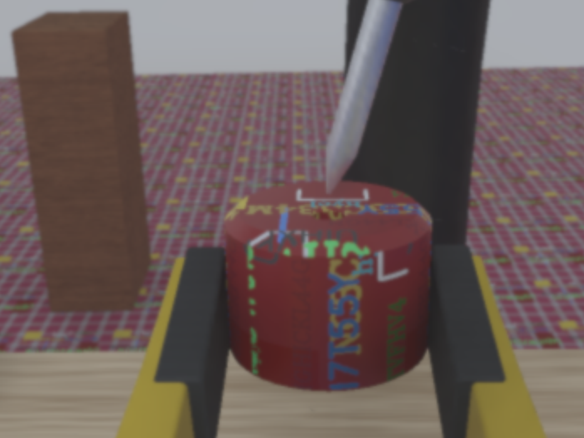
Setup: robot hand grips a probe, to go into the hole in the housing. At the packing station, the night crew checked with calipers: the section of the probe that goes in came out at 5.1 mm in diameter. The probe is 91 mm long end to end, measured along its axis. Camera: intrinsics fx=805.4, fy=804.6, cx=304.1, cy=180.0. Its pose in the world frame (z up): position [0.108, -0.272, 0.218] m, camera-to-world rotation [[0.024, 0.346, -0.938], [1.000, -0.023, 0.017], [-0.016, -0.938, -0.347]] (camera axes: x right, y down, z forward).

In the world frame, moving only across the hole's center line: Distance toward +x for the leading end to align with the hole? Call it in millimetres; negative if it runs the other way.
-0.1
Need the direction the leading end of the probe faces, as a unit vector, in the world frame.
[0.00, -0.27, -0.96]
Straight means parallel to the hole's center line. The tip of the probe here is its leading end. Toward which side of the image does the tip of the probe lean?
Left
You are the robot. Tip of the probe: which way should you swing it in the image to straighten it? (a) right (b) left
a
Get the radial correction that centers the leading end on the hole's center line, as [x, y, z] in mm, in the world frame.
[-0.1, 0.0, 0.0]
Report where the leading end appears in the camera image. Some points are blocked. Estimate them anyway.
[328, 193]
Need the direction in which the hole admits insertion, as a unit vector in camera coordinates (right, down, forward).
[0.02, 0.96, 0.28]
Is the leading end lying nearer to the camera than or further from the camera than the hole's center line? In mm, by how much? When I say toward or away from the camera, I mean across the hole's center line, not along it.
0.1 mm nearer
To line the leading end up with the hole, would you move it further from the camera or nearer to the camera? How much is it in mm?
0.1 mm further
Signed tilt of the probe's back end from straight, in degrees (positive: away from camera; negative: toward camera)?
-3°
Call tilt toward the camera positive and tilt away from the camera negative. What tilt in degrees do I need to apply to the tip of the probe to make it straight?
+3°
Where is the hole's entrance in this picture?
[328, 213]
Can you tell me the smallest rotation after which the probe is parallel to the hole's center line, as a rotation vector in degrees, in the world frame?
[16, -4, 1]
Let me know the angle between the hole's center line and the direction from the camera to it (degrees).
71
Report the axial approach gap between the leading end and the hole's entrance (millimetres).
3.6
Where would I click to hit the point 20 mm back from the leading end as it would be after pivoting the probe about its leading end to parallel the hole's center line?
[327, 73]
